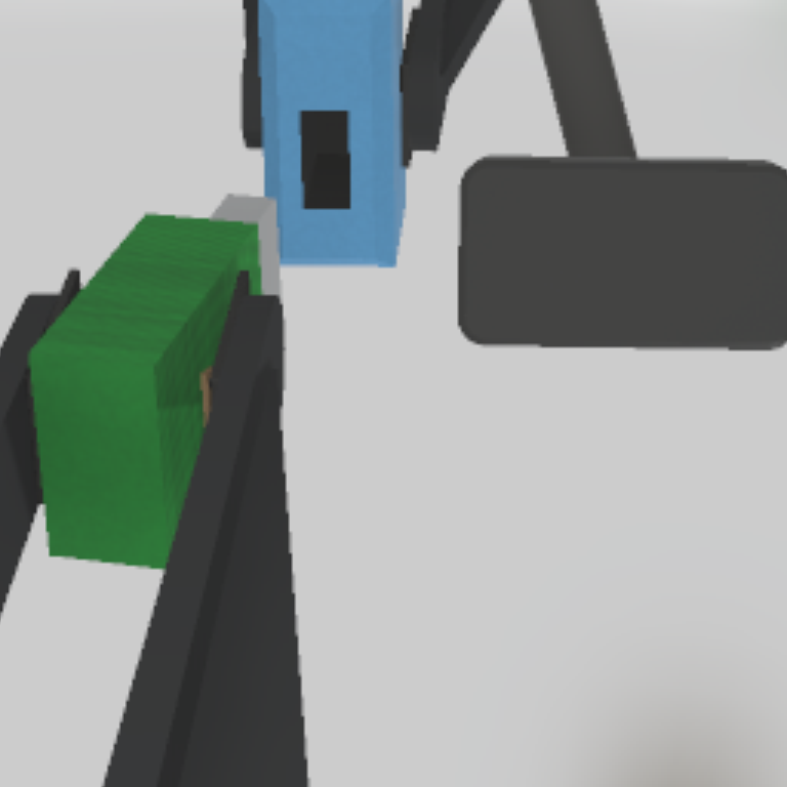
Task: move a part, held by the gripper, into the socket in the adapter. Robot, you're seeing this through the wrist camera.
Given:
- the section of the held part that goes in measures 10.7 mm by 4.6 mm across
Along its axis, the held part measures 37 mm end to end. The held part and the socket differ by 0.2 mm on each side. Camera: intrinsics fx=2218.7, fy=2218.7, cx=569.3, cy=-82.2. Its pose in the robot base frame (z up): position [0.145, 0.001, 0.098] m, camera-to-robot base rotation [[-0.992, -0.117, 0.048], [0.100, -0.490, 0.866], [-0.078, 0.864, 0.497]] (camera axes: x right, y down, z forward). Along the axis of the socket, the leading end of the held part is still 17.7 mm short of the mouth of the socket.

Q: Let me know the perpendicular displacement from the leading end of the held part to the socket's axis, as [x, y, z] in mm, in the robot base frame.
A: [-4.5, 0.5, -0.6]

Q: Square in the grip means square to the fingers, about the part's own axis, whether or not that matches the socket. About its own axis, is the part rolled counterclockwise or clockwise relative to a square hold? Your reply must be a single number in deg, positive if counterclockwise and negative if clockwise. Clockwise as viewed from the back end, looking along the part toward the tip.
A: +1

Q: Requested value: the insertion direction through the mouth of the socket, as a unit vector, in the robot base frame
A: [0.08, 0.98, 0.18]

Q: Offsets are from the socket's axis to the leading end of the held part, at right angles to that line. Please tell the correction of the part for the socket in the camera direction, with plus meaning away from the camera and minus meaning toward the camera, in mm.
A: -1.5 mm

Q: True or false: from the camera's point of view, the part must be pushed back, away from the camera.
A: False

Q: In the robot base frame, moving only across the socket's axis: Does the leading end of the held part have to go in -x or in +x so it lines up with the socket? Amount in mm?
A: 4.5 mm -x

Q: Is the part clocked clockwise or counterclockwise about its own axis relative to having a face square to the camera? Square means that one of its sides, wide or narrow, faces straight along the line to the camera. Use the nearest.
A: counterclockwise

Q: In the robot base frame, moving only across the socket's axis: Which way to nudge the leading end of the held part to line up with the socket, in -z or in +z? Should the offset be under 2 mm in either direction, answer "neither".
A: neither

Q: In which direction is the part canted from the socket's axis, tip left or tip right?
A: right

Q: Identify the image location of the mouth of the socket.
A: [325, 160]

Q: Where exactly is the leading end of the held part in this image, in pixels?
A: [256, 245]

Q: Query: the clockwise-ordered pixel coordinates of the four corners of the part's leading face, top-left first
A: [231, 194], [275, 198], [281, 295], [237, 291]

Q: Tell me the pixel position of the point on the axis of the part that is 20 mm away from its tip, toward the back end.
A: [178, 353]

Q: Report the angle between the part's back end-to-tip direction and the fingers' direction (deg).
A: 12

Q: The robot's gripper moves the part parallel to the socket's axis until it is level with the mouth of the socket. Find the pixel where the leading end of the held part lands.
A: [280, 162]

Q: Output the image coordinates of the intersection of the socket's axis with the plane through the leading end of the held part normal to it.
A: [305, 243]
